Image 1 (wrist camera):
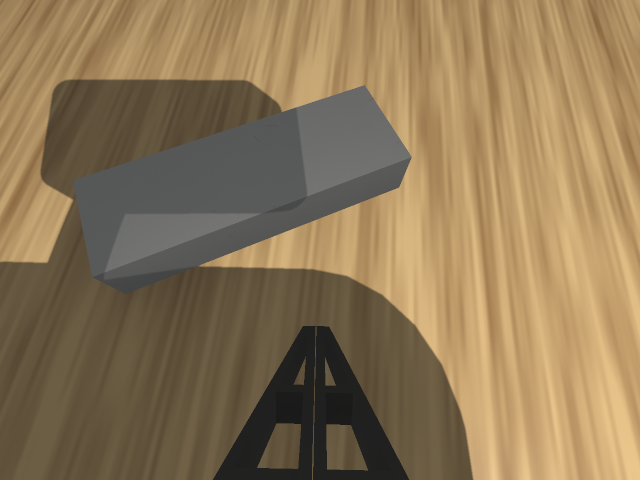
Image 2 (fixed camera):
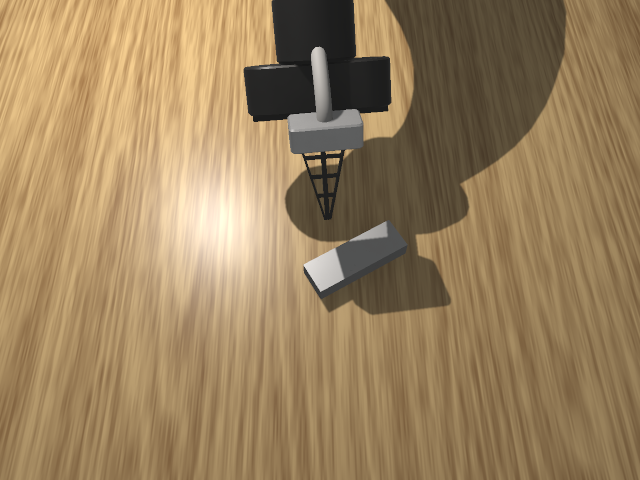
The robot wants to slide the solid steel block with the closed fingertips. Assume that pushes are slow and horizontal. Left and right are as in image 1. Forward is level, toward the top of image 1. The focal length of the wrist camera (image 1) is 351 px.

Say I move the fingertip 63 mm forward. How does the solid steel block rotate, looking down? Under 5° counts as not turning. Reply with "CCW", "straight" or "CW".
CCW

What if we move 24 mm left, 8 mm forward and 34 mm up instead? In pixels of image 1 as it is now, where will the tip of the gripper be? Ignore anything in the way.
(194, 270)

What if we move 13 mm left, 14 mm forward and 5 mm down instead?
(272, 292)

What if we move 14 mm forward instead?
(316, 286)
